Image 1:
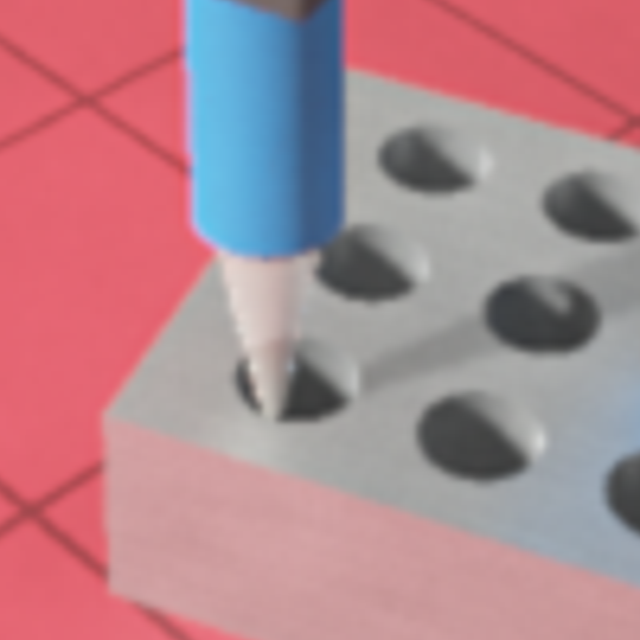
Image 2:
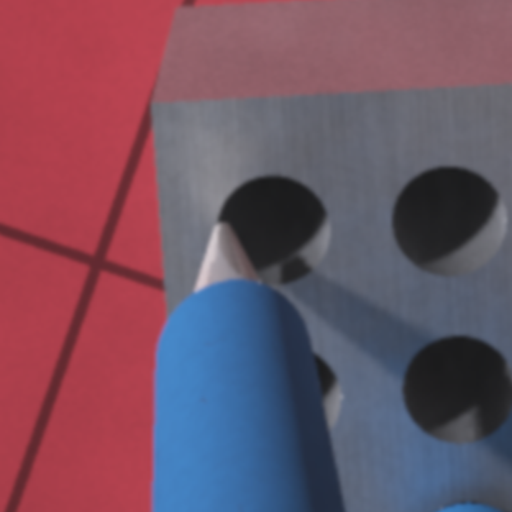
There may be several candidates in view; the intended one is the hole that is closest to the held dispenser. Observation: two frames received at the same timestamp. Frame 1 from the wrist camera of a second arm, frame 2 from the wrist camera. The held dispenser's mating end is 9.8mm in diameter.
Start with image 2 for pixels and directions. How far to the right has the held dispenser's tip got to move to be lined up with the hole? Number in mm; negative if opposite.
5.3

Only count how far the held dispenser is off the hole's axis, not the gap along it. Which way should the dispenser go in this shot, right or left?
It should go right.

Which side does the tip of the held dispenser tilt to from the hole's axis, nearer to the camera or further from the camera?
further

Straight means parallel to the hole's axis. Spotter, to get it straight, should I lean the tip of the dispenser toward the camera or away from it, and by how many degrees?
Toward the camera, 6°
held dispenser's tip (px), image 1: (272, 411)
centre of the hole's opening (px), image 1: (297, 379)
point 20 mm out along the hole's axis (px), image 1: (303, 219)
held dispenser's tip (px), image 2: (222, 232)
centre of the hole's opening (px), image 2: (273, 230)
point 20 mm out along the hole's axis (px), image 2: (268, 367)
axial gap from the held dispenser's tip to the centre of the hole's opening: 0.3 mm
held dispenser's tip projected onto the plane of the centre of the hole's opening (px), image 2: (223, 230)
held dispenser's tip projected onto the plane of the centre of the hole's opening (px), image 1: (272, 413)
